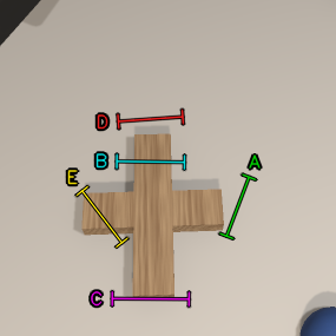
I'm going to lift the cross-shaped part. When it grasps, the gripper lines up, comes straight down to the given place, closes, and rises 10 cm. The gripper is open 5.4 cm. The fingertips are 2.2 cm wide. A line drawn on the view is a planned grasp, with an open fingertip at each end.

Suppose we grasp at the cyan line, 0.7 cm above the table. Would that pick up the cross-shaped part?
Yes
